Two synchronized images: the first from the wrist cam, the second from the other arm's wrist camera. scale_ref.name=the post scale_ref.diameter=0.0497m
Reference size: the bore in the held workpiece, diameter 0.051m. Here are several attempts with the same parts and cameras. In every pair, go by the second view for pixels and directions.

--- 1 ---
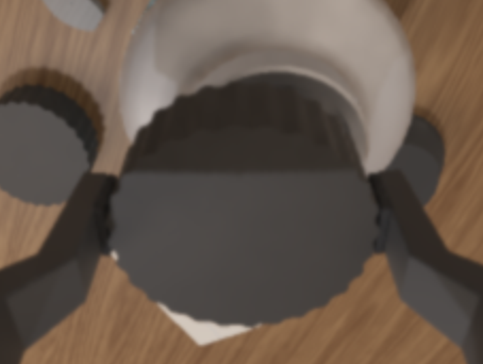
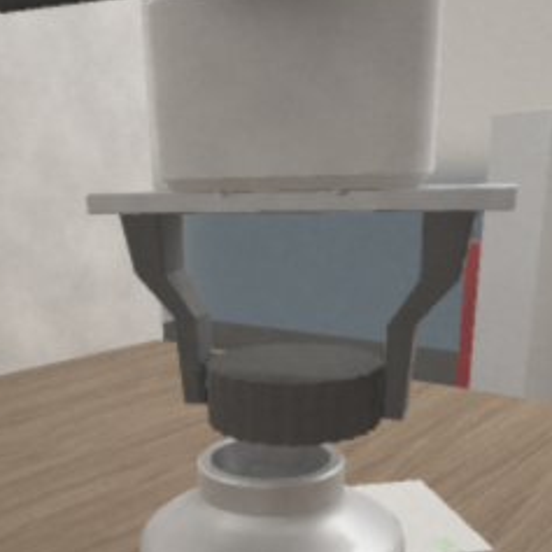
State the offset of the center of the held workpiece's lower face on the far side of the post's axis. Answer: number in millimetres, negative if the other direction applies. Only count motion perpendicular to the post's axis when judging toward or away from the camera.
-2.4
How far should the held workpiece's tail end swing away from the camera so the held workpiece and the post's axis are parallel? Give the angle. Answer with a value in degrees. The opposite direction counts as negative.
0
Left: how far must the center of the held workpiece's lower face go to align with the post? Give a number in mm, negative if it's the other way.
7.9
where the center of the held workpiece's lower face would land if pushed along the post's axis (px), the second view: (294, 458)

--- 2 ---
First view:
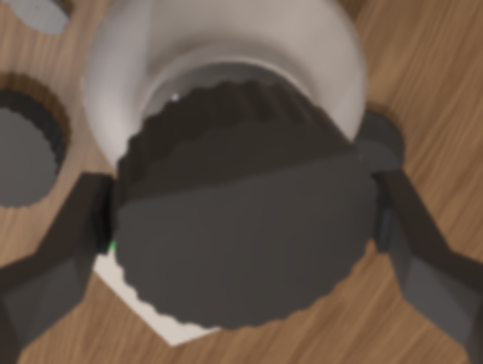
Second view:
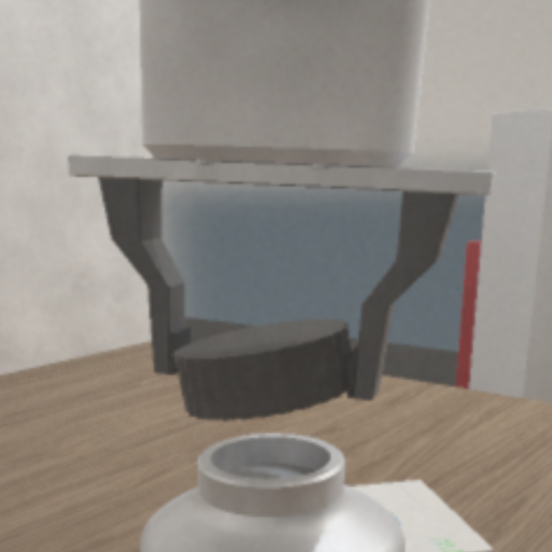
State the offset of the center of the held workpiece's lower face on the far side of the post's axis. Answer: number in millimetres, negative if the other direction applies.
0.1
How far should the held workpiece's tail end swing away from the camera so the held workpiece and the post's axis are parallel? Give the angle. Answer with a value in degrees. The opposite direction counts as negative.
-2
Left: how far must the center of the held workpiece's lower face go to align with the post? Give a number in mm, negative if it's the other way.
0.1
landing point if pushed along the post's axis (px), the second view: (270, 456)

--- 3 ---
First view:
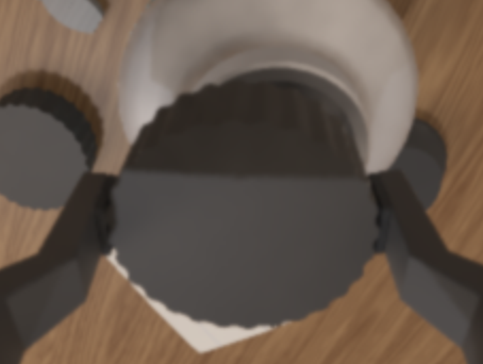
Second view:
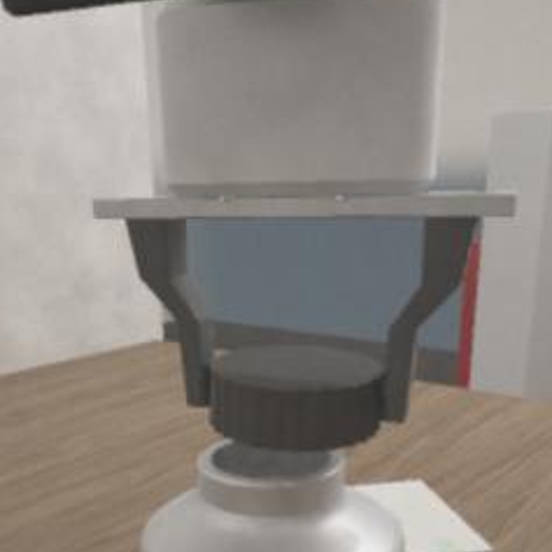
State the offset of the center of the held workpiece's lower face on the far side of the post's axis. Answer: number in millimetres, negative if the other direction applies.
-0.3
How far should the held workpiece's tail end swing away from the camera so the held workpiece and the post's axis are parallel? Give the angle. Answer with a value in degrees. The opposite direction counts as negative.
1
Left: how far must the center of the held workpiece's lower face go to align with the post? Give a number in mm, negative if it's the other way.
8.2
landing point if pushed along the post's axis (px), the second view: (294, 456)

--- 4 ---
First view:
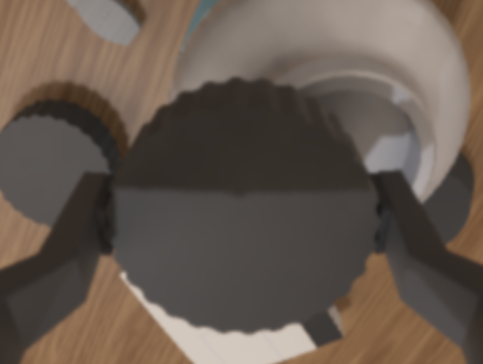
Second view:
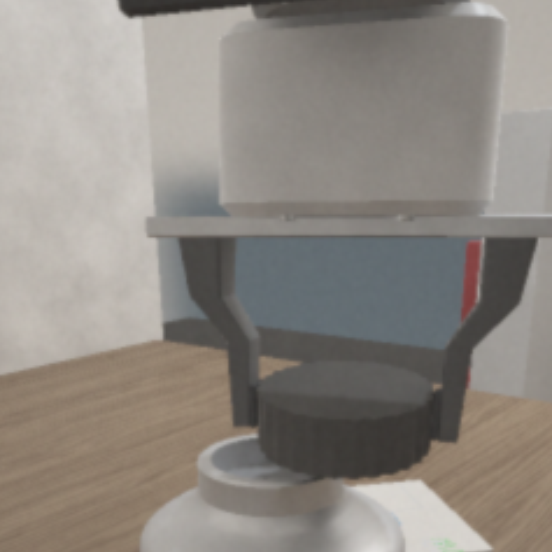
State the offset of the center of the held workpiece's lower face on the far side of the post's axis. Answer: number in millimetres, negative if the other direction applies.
-2.7
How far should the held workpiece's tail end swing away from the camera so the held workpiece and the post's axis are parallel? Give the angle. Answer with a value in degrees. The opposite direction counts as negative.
4
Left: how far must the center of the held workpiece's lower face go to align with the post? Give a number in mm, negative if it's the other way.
24.2
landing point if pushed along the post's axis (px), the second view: (342, 459)
